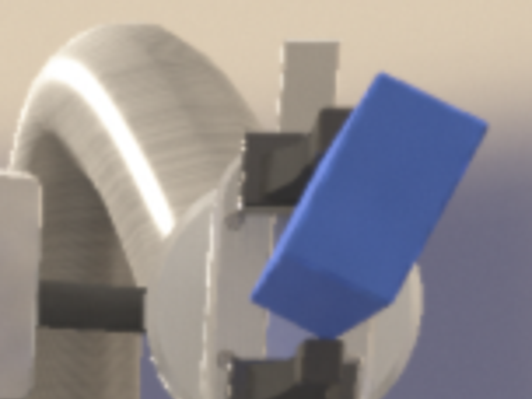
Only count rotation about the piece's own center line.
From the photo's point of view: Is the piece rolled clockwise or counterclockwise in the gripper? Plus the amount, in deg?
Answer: 25° clockwise
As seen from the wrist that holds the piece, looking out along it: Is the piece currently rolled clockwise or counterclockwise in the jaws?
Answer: Counterclockwise
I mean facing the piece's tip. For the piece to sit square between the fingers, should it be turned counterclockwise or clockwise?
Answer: Counterclockwise
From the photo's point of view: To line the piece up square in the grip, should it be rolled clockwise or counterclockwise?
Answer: Counterclockwise
